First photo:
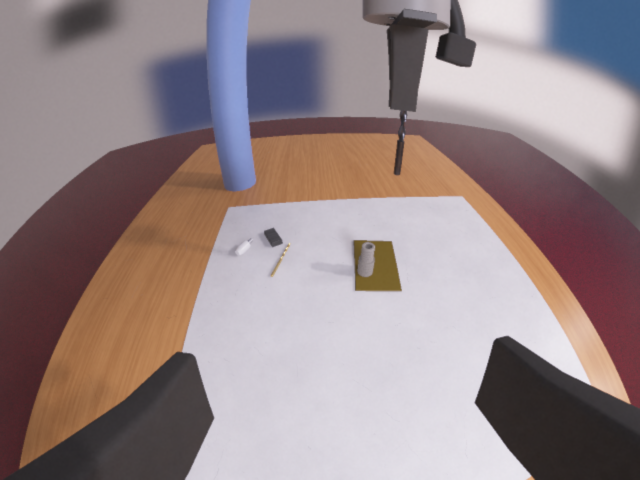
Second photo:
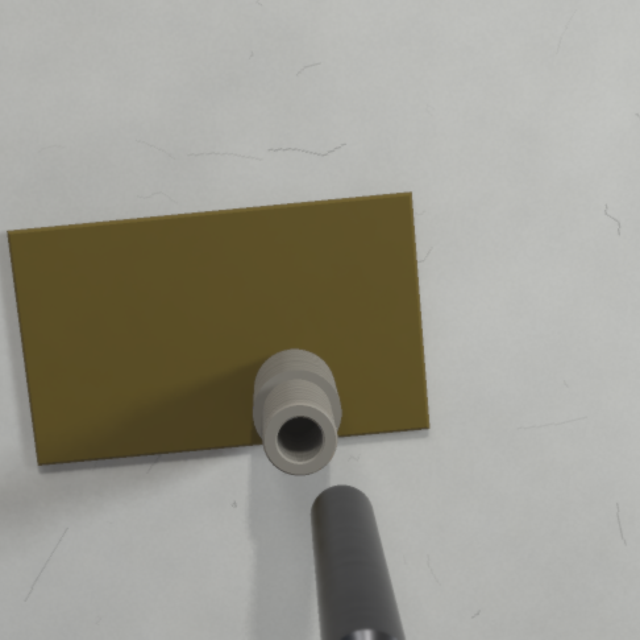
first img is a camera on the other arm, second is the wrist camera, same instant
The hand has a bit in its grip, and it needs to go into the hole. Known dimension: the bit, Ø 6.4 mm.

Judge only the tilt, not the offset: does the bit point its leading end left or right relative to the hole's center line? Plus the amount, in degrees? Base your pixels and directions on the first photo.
0 degrees
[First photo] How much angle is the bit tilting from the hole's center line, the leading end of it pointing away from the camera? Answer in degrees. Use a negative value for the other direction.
-1
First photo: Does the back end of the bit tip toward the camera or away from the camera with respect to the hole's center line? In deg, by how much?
1 degree away
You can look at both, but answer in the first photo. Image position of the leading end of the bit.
[396, 174]
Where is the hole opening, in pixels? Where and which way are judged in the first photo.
[368, 246]
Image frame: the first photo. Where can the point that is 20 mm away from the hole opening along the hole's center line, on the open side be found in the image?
[370, 231]
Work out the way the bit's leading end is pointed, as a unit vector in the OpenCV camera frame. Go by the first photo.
[0.02, 0.78, 0.62]
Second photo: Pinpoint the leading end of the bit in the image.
[341, 513]
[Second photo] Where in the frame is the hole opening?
[300, 440]
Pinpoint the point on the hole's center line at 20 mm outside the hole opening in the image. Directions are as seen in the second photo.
[303, 474]
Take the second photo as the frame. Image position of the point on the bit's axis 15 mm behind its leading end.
[351, 574]
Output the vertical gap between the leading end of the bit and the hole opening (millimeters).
87
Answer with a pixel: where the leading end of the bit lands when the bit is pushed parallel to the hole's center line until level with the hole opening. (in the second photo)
[308, 343]
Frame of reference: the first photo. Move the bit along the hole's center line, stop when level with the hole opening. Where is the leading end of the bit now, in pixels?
[385, 248]
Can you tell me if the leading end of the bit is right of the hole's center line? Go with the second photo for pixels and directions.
Yes
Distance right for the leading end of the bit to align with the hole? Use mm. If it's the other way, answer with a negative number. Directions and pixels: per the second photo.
-1
